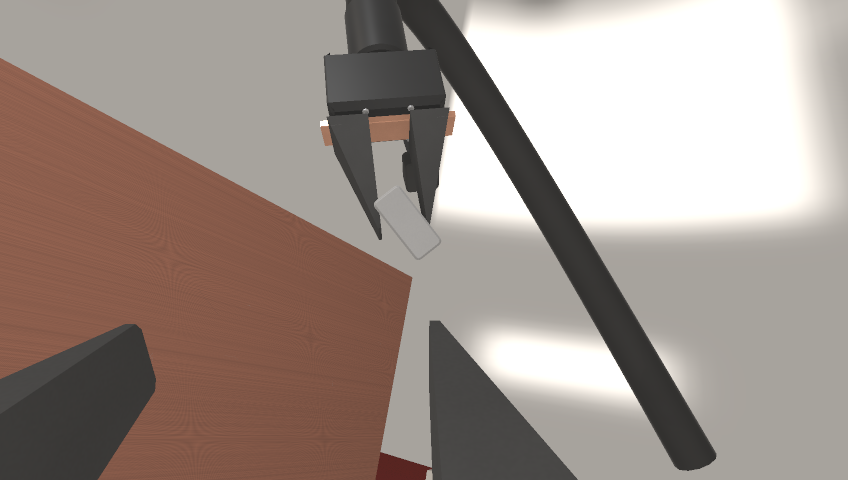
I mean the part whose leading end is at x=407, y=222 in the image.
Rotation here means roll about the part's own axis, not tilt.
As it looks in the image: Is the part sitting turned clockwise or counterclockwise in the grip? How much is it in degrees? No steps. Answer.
32 degrees counterclockwise

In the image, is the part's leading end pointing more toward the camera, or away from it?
Toward

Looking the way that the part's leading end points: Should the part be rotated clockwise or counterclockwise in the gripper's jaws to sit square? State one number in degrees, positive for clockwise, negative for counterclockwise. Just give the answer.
-32
